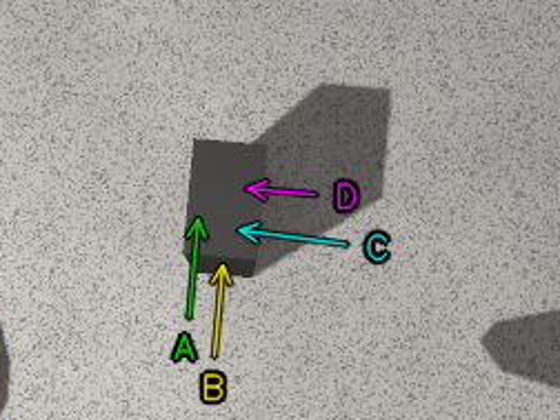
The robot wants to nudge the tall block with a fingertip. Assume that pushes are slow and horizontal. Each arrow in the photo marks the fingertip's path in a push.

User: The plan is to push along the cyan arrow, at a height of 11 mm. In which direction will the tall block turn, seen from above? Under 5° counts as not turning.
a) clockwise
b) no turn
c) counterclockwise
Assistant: b
